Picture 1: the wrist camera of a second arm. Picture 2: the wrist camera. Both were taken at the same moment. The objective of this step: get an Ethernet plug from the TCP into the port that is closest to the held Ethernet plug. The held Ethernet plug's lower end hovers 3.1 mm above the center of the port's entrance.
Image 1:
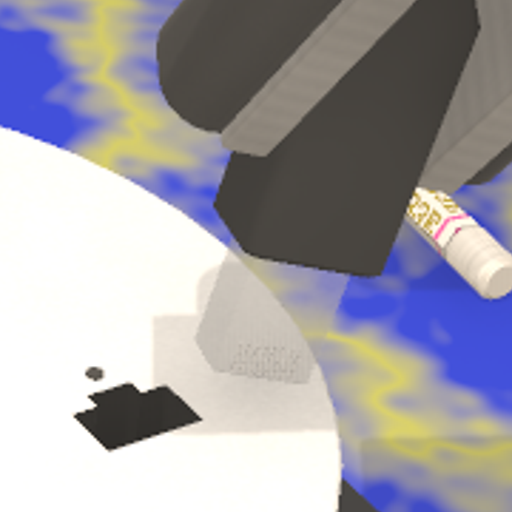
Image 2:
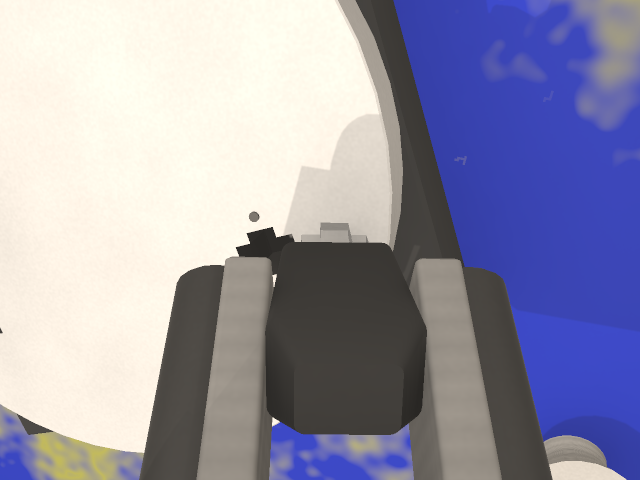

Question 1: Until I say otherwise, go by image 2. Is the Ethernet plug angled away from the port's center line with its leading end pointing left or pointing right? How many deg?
Left, 15 degrees
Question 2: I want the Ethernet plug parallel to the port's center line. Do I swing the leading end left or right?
Right
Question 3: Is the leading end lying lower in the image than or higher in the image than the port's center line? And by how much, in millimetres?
Higher, 3.8 mm
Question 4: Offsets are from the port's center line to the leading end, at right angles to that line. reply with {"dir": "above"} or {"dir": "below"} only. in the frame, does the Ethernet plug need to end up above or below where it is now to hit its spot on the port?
{"dir": "below"}
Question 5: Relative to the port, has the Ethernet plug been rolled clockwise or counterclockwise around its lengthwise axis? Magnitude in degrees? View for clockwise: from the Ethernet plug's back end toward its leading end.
Clockwise, 18 degrees
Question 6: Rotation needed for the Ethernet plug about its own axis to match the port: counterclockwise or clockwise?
Counterclockwise
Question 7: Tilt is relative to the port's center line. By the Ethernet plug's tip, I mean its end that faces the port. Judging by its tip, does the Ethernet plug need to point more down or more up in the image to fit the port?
up
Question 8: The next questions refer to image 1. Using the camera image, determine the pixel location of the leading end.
(250, 364)
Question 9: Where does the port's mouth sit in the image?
(138, 417)
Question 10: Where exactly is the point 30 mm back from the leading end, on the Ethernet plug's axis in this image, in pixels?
(343, 116)
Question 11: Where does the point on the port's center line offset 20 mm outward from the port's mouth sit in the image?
(155, 261)
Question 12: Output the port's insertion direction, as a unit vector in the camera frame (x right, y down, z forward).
[-0.12, 0.77, 0.63]
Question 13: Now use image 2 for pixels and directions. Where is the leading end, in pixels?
(333, 251)
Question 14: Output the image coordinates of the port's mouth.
(269, 257)
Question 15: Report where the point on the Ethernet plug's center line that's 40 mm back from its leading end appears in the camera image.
(343, 352)
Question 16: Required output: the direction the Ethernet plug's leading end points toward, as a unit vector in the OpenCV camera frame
[-0.01, -0.26, 0.96]
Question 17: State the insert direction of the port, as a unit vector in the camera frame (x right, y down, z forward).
[0.25, -0.34, 0.91]
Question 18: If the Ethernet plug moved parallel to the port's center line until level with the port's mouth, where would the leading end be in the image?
(337, 245)
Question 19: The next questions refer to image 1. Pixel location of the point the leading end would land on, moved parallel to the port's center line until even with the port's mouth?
(246, 386)
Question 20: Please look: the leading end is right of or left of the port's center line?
Right
